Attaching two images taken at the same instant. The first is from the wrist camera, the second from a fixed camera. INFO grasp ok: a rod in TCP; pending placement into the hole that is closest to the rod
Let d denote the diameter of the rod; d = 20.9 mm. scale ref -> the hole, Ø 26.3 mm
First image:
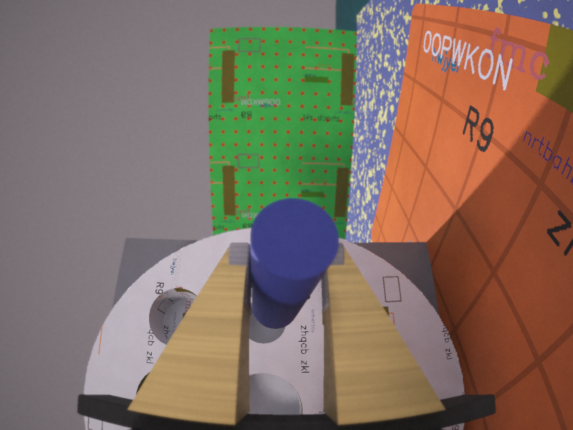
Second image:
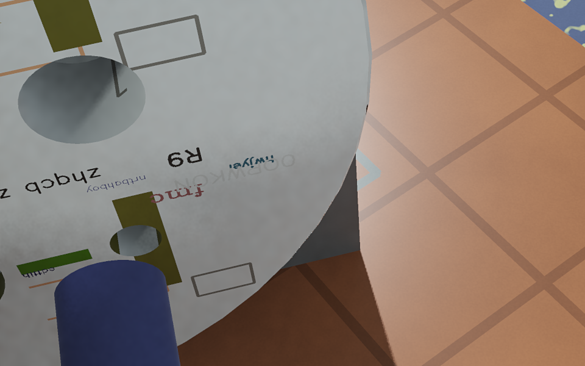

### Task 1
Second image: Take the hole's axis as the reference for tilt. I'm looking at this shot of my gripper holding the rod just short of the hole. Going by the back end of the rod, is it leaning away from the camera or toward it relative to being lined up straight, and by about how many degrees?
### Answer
Away from the camera, 4°
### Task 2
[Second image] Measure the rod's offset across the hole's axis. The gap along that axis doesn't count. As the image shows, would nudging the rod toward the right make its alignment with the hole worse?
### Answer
Yes
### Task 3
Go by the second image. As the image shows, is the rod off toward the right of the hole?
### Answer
Yes
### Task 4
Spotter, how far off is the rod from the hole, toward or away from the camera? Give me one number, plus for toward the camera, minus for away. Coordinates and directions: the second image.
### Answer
-7 mm
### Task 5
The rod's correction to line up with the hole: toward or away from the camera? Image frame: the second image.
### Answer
Toward
